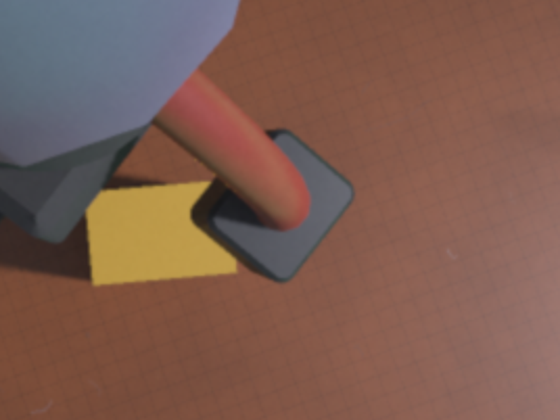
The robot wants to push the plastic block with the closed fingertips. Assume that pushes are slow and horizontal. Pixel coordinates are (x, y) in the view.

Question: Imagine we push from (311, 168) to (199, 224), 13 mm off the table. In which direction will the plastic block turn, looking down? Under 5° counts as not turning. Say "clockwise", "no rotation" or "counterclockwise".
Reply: no rotation
